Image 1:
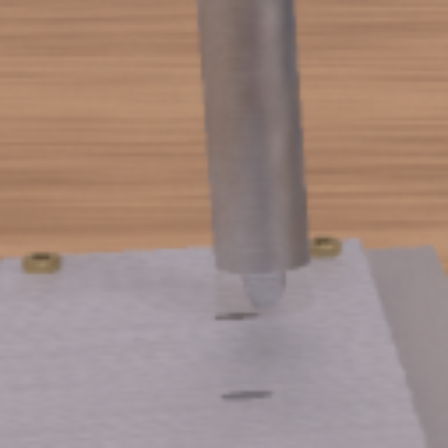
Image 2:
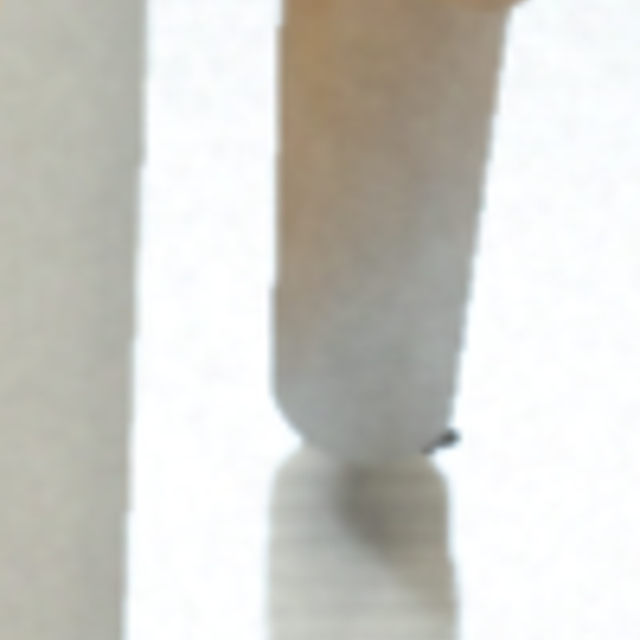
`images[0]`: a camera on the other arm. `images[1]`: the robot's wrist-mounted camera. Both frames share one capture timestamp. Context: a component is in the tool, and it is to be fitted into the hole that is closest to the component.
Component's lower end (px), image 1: [265, 306]
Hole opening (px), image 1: [236, 316]
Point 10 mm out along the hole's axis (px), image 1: [233, 235]
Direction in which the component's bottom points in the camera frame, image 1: [0.04, 0.98, 0.17]
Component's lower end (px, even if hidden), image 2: [359, 432]
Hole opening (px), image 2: [417, 437]
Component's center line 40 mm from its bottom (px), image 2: [390, 54]
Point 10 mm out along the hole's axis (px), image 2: [421, 346]
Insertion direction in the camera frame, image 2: [0.02, 0.63, 0.77]
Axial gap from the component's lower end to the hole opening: 0.9 mm
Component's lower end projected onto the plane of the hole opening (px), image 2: [359, 440]
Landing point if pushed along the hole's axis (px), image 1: [266, 314]

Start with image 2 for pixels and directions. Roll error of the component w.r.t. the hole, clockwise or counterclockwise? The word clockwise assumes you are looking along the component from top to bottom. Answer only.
Clockwise

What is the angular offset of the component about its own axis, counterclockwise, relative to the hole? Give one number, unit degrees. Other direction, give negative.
-13

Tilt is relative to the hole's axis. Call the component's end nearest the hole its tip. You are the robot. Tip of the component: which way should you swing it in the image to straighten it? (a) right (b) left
a

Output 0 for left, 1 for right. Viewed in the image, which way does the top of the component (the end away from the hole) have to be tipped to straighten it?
0

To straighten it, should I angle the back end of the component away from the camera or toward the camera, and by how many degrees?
Away from the camera, 4 degrees

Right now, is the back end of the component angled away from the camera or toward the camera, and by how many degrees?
Toward the camera, 4 degrees

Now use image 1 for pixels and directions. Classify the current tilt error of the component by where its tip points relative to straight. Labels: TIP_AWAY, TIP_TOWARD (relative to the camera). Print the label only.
TIP_TOWARD

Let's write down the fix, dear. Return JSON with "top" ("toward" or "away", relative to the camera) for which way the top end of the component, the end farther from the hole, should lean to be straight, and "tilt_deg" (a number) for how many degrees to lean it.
{"top": "toward", "tilt_deg": 4}
